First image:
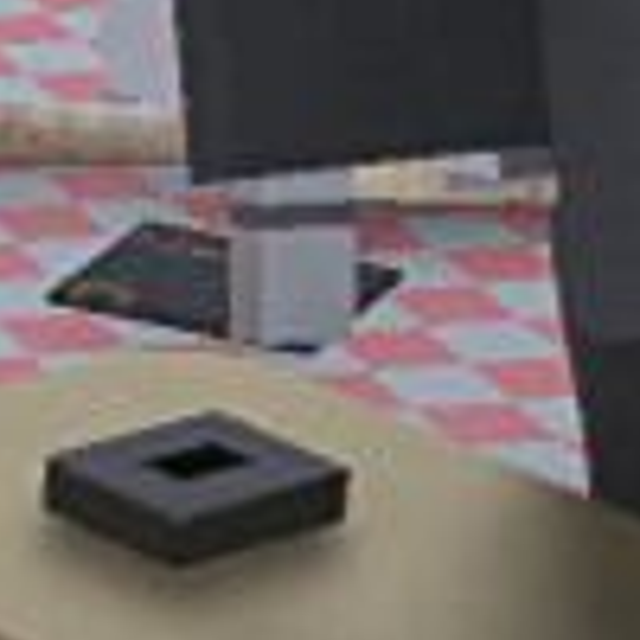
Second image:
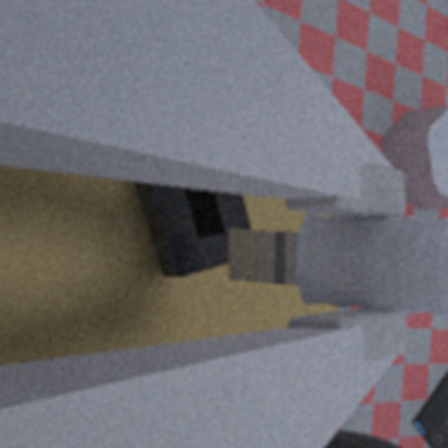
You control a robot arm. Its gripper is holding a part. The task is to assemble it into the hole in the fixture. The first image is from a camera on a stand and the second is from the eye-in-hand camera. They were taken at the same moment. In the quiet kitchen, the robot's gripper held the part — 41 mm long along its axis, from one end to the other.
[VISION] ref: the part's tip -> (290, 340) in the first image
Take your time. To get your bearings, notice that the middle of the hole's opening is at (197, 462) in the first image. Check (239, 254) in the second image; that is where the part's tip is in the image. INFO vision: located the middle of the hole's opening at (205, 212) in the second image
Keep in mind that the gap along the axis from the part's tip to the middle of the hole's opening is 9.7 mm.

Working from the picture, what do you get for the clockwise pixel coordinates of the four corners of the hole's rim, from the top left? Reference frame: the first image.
(135, 462), (214, 441), (260, 461), (181, 483)

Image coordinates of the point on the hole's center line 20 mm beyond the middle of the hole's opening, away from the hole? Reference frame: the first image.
(219, 229)

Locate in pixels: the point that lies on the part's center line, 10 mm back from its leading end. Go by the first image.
(292, 216)

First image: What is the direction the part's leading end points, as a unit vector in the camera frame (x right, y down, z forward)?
[0.02, 0.99, 0.16]

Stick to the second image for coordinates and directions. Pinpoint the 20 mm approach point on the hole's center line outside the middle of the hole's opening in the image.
(276, 206)

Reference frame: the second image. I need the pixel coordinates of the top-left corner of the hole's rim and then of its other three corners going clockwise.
(184, 190), (212, 184), (226, 232), (198, 240)

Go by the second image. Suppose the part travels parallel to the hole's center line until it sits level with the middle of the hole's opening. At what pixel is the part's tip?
(207, 255)

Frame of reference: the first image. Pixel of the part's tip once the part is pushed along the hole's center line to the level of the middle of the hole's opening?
(279, 451)

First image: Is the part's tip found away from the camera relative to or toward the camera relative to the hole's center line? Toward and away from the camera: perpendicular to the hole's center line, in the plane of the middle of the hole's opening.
Away

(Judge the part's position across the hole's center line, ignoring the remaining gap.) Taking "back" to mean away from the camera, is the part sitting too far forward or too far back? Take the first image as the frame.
too far back

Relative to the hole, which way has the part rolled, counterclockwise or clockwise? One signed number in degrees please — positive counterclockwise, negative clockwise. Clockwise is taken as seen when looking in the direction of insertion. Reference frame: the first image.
-15

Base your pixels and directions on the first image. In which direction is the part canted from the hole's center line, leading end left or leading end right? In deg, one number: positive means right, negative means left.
5

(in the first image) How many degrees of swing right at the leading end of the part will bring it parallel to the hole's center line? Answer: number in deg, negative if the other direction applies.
-5

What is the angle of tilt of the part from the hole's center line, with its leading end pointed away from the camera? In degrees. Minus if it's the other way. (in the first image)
-15

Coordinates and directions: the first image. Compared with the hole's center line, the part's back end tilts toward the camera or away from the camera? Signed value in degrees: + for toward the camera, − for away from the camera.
-15

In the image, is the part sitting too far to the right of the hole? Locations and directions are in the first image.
Yes

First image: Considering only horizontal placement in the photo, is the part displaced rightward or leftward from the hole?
It's displaced rightward.
